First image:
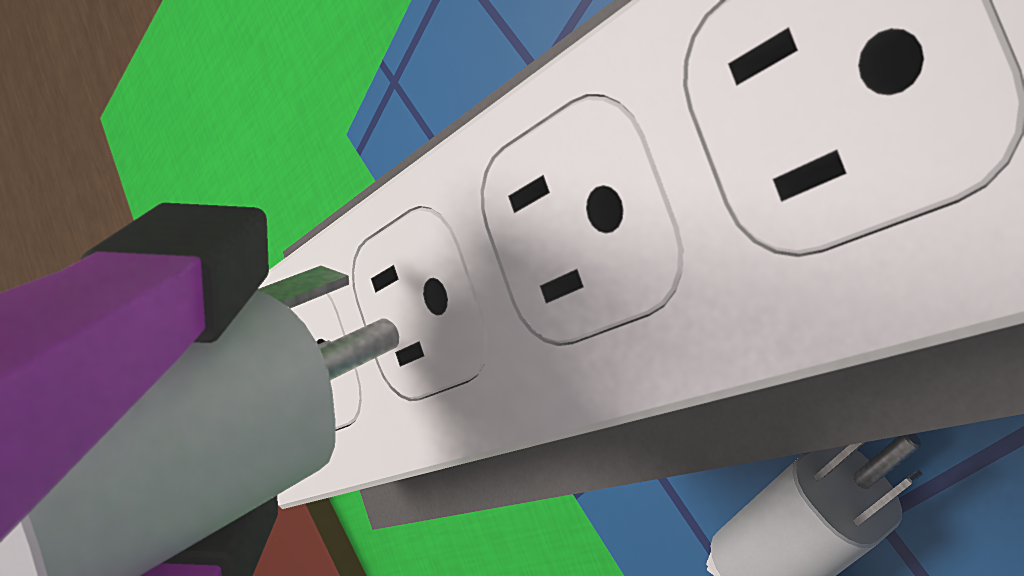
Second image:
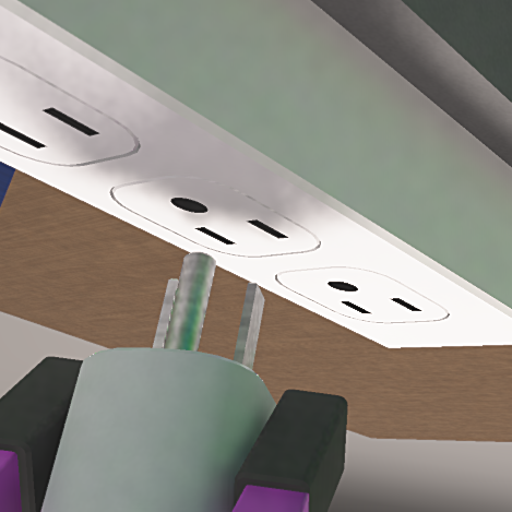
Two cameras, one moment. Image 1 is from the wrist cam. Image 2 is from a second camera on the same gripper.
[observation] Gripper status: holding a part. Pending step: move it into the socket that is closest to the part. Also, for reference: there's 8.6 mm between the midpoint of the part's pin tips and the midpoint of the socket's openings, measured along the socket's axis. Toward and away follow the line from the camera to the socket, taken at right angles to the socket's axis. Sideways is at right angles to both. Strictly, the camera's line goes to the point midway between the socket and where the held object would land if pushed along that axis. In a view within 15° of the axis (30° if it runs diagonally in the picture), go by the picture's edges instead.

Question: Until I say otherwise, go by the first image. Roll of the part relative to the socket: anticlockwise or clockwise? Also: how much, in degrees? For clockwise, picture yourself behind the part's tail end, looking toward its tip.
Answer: 33.8° clockwise
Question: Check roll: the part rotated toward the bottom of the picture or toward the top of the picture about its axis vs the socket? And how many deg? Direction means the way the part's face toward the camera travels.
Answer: 33.8° down
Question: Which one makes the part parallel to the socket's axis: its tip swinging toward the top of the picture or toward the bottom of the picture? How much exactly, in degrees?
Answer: 8.7° down
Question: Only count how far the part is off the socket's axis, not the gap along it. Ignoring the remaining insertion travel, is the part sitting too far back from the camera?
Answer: Yes.
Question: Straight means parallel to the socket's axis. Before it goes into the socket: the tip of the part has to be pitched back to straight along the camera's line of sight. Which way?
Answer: Toward the lens
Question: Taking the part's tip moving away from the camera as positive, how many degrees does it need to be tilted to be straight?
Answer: -3.1°
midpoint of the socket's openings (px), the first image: x=414, y=307
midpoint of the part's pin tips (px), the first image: x=362, y=321
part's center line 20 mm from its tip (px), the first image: x=249, y=372
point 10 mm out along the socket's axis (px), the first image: x=360, y=320
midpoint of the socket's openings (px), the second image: x=217, y=220
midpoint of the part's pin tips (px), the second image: x=210, y=273
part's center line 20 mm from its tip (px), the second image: x=184, y=395
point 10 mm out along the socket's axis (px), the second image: x=200, y=278
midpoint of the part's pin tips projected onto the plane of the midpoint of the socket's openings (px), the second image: x=225, y=224
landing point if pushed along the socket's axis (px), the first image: x=408, y=310
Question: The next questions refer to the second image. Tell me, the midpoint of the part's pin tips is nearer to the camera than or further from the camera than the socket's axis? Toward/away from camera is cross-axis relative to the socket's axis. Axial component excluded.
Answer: further
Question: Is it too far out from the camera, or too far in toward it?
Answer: Too far out from the camera, 1 mm.
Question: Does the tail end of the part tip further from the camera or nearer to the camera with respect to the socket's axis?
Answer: nearer
